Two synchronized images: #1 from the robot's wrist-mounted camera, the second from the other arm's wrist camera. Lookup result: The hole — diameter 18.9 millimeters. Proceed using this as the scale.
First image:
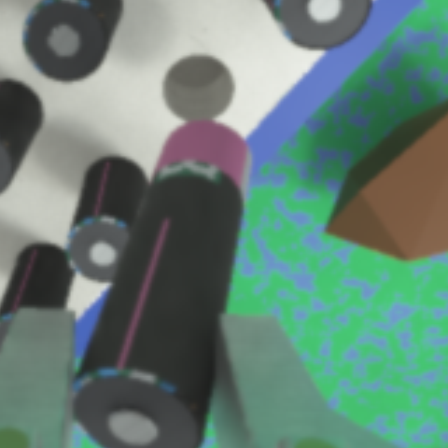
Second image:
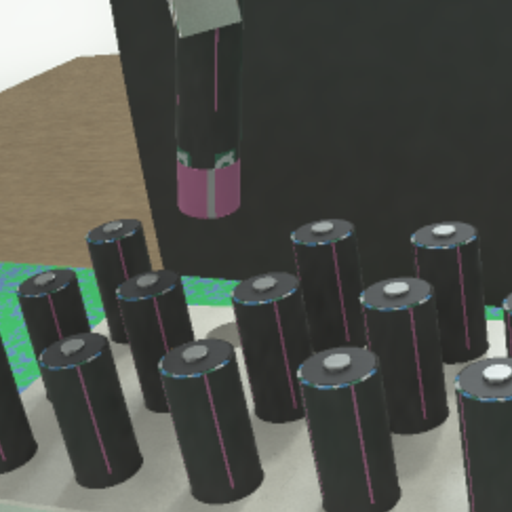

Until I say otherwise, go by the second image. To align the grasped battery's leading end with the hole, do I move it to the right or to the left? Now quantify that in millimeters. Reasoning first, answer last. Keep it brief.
Leading end at [209, 204], hole at [233, 334]
Gap along the axis ≈ 42.6 mm
Pushed straight in, it lands at [235, 333]
Its miss has a component of 1.8 px to the right
Scale that way ≈ 3.23 px/mm
Offset = 1.8 / 3.23 = 0.6 mm
Answer: Left, 0.6 mm
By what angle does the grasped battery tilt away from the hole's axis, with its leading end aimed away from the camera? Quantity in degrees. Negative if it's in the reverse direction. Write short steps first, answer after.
If it were straight, the grasped battery would be seen about 71° from end-on
It's seen about 62° from end-on
Its tail end leans 71 - 62 = 9° nearer to the camera, so its leading end points further from the camera
Answer: 9
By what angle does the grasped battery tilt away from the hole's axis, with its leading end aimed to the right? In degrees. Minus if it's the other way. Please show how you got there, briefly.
Leading end at [209, 204]
50 mm back along its center line: [208, 43]
If it were straight, that would be at [179, 39]
The difference has a component of 27.8 px to the right
At about 3.65 px/mm, that's 27.8 / 3.65 = 7.6 mm
Its tail end leans asin(7.6 / 50) = 9° that way, so its leading end points to the left
Answer: -9
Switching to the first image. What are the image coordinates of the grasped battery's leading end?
[206, 157]
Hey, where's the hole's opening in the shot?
[198, 89]
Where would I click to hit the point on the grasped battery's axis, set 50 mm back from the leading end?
[157, 336]
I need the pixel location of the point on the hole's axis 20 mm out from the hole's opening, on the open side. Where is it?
[200, 116]
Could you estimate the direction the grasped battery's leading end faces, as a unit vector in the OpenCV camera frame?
[0.29, -0.53, 0.80]
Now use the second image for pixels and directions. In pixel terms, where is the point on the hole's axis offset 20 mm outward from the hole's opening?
[221, 275]
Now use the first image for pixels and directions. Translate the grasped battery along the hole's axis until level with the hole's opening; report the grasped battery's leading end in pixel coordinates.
[200, 91]
